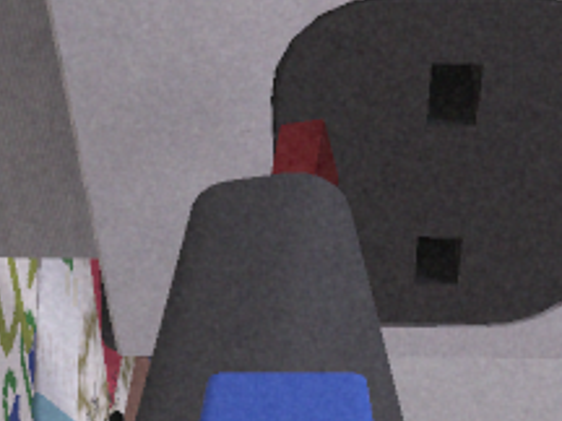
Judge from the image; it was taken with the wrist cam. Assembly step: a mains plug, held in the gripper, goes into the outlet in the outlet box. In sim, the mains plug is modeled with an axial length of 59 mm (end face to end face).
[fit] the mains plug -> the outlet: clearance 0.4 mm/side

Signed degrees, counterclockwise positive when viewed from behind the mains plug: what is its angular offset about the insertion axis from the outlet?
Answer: +13.0
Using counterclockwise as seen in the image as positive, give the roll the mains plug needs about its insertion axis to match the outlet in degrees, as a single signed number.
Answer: -13.0
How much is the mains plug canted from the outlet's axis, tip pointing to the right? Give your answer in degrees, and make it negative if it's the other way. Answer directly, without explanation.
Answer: 4.3
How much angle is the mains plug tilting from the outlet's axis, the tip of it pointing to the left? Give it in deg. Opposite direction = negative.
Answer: -4.3
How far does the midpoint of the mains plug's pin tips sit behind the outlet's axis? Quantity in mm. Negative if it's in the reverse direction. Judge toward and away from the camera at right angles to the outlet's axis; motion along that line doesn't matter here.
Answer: -0.9
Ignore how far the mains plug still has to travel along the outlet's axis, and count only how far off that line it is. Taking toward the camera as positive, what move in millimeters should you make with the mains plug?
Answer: -0.9 mm
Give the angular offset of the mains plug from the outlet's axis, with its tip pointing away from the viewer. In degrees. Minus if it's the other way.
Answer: 6.6
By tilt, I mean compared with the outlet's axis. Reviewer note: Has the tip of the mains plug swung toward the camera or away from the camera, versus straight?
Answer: The tip has swung 6.6° away from the camera.
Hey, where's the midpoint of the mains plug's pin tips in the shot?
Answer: (336, 243)
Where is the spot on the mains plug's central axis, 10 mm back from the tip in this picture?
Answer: (326, 309)
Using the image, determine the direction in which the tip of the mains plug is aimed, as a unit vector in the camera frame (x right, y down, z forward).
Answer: [0.09, -0.75, 0.65]
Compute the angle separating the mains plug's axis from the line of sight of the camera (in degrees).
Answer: 38.2°
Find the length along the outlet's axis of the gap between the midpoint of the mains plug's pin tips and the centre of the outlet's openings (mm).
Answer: 8.8 mm
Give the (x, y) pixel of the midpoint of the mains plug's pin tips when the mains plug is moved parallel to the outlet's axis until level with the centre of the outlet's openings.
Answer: (336, 182)
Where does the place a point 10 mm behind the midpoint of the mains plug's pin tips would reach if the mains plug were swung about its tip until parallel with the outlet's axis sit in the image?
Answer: (335, 318)
